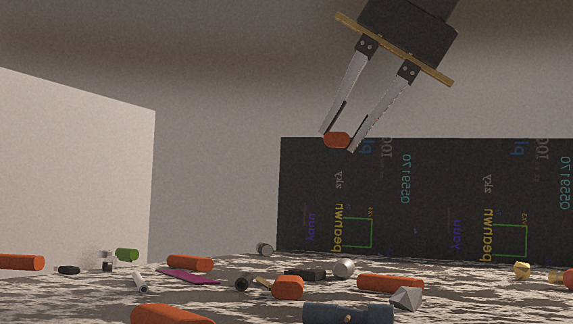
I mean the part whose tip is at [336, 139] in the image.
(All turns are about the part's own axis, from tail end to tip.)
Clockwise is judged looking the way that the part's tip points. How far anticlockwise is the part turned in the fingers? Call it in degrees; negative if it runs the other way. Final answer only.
-30

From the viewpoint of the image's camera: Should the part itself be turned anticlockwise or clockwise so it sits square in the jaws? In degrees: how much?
30° clockwise

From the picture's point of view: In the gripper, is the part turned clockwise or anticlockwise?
Anticlockwise

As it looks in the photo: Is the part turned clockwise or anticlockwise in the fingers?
Anticlockwise
